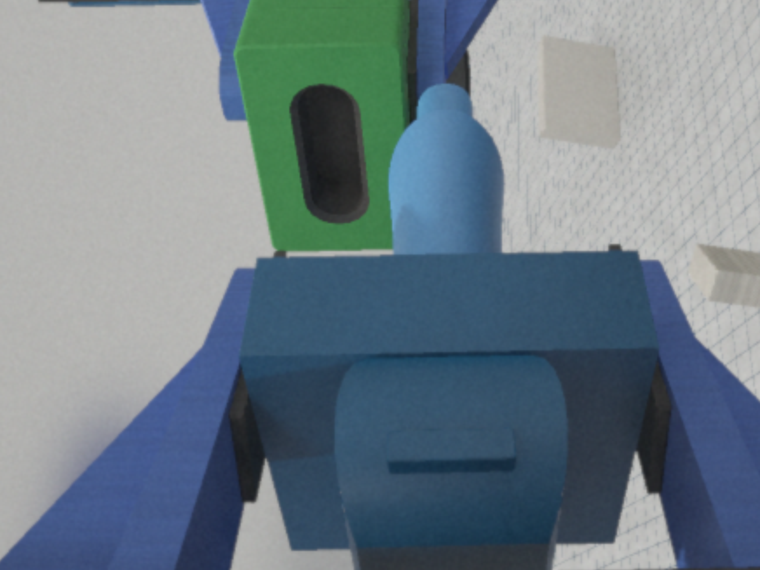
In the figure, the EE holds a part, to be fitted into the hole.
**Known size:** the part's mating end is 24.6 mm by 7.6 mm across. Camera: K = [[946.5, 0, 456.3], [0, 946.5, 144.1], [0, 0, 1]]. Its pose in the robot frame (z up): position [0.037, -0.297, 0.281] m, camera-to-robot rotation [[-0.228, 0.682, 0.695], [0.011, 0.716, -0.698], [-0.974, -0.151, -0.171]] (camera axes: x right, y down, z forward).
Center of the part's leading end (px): (446, 147)

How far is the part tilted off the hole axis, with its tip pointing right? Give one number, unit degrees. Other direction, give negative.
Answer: -1

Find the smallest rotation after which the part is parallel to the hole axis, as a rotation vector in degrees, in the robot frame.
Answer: [1, 0, 3]

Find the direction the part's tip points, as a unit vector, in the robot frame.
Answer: [0.06, -1.00, -0.01]
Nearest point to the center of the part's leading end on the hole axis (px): (329, 170)

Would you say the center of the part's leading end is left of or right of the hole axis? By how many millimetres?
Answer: Right, 16.6 mm

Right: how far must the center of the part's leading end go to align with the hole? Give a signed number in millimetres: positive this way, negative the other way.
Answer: -16.6
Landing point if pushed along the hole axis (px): (446, 135)

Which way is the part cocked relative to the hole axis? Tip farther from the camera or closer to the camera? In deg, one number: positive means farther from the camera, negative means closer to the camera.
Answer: -3

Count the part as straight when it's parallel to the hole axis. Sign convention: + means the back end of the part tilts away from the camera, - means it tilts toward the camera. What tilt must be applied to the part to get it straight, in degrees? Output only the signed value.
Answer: -3
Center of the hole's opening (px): (331, 158)

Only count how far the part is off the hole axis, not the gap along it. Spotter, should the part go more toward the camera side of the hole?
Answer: No

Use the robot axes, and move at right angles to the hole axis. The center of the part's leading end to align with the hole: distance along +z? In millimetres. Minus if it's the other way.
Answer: 15.7

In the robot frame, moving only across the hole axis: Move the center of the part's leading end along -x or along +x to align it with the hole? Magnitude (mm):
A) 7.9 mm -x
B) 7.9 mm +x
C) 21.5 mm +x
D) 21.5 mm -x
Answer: B
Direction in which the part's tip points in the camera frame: [-0.02, -0.67, 0.74]
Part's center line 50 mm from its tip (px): (451, 468)
